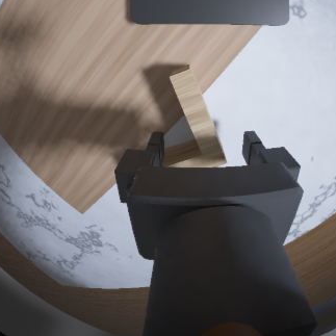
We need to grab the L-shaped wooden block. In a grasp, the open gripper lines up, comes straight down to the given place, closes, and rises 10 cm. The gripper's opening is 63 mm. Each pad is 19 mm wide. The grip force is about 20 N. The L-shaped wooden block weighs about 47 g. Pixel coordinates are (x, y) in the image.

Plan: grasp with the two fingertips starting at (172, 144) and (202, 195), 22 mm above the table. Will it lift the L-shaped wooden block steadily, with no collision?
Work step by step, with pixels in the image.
Way in: clear.
The fingers overlap it by 12 mm from their tips.
Width at the pads: 17 mm
Once gripped, the pads press on it head-on.
Weight: about 47 g
Center of mass: (186, 138), 22 mm horizontally from the middle of where it's gripped
The pads can hold that.
Answer: Yes
